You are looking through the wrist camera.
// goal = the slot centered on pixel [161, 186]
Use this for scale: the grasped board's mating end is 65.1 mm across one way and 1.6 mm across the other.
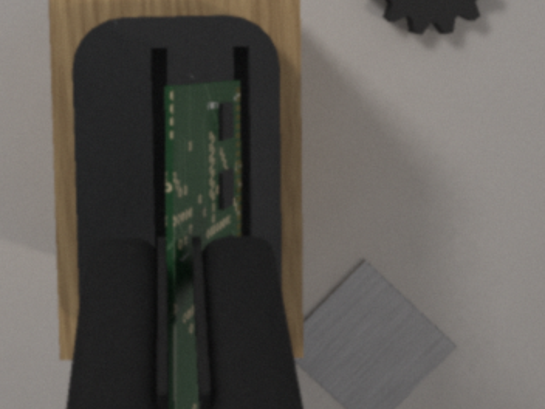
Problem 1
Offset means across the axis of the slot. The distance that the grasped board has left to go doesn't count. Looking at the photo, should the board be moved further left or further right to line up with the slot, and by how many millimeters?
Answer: Further left, 17 mm
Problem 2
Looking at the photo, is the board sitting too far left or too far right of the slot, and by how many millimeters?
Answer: Too far right, 17 mm
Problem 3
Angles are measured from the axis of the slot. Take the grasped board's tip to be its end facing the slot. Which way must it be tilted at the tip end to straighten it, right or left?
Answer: left
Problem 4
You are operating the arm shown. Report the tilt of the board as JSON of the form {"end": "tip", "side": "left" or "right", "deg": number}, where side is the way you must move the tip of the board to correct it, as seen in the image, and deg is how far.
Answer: {"end": "tip", "side": "left", "deg": 19}
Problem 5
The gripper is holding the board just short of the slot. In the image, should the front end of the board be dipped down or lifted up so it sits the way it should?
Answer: up
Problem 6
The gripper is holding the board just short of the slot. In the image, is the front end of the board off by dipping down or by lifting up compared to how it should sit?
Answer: down
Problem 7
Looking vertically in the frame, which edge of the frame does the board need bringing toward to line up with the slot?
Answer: The top edge
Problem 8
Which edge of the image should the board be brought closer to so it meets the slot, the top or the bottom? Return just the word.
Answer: top
